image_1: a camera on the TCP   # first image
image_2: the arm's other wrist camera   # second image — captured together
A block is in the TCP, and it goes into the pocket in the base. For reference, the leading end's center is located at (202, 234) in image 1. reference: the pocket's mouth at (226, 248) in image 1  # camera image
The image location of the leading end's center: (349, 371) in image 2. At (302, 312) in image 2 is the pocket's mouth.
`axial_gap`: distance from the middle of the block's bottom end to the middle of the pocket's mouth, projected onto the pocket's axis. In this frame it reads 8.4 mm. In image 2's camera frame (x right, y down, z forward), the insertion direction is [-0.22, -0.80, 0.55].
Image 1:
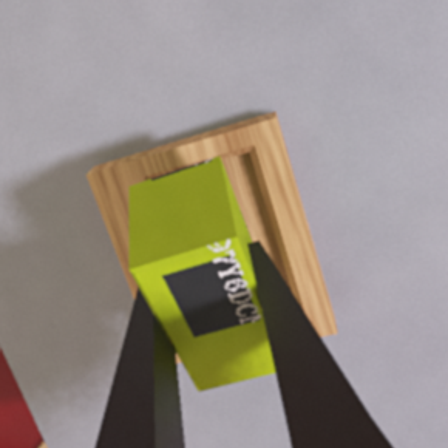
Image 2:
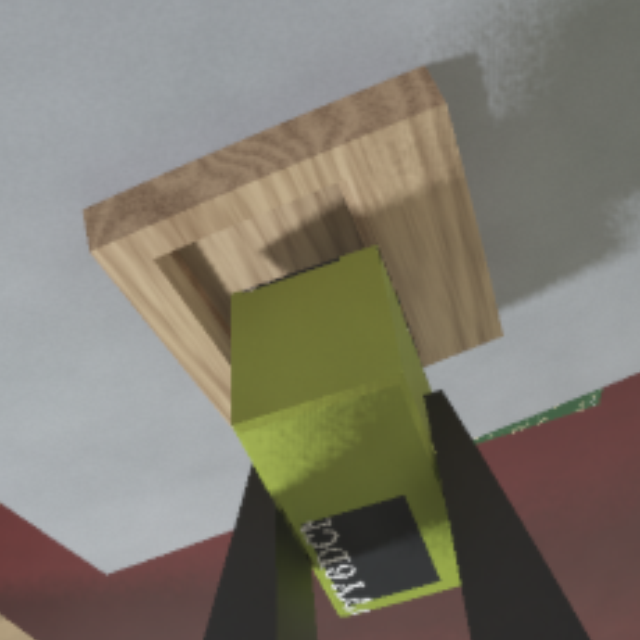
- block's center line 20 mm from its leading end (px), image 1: (210, 289)
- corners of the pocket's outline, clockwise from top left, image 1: (153, 181), (249, 153), (297, 313), (207, 331)
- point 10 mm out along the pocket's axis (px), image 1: (223, 263)
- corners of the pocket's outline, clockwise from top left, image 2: (171, 261), (341, 190), (408, 352), (272, 406)
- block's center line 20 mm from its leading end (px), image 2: (361, 457)
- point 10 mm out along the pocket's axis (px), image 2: (319, 362)
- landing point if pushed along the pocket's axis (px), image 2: (335, 331)
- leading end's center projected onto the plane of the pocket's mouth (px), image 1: (205, 222)

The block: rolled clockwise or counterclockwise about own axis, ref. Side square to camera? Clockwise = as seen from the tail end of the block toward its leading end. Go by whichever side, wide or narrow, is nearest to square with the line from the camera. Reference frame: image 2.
counterclockwise

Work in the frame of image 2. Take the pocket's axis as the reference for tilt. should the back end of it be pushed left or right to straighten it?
right

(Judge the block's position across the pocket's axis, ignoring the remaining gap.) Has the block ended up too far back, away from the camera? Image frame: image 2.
Yes

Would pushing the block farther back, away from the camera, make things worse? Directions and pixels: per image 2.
Yes

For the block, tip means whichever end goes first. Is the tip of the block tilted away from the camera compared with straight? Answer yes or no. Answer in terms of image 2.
yes

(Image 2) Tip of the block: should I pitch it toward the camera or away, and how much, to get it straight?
Toward, 20°

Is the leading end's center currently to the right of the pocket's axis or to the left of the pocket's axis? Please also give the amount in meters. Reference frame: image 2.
0.004 m right

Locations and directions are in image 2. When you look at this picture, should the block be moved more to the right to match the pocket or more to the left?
left

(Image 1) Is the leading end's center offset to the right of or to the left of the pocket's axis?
left
